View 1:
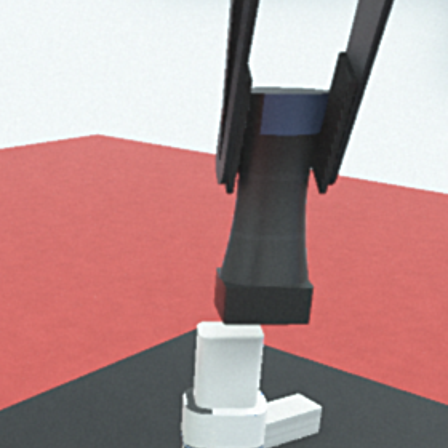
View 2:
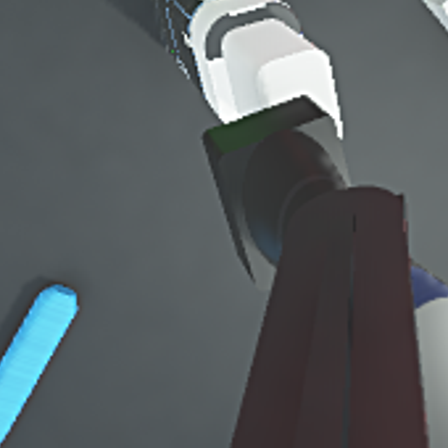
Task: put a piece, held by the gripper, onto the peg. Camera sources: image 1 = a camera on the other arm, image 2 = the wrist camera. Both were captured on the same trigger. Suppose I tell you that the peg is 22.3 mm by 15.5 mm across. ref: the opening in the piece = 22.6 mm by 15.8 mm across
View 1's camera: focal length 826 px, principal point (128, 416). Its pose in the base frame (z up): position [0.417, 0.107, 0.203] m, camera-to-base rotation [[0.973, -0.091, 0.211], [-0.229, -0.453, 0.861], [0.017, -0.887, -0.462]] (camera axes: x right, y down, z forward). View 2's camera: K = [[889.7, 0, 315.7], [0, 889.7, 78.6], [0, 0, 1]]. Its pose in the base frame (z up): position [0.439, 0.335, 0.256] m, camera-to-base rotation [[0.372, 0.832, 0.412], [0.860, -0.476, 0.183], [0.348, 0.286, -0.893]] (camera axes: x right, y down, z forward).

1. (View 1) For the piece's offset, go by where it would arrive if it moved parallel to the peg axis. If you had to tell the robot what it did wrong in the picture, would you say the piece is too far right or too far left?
I'd say it's too far right.

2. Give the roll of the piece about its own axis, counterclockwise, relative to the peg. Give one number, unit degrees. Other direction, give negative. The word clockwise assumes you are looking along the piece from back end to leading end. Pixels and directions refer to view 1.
+3

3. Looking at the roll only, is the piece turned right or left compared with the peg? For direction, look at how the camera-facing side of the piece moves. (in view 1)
right

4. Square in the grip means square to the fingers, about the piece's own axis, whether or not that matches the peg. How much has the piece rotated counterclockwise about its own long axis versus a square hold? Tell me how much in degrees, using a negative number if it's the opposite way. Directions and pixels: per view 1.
0

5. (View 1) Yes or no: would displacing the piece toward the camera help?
No

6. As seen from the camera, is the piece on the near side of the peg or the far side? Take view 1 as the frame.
near
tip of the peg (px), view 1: (230, 330)
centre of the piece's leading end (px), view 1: (260, 313)
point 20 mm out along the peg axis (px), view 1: (234, 275)
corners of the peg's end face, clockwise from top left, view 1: (196, 322), (258, 322), (265, 339), (200, 338)
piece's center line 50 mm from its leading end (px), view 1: (275, 159)
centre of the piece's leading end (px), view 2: (273, 177)
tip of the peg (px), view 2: (300, 106)
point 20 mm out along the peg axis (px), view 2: (337, 141)
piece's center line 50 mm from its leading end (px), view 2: (382, 314)
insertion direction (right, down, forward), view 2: [-0.35, -0.29, 0.89]
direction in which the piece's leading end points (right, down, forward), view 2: [-0.35, -0.29, 0.89]
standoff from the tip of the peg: 10.4 mm
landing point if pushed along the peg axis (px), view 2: (257, 157)
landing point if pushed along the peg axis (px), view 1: (257, 342)

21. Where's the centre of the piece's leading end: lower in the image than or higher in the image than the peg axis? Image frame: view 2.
lower

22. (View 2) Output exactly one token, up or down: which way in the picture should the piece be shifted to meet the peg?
up
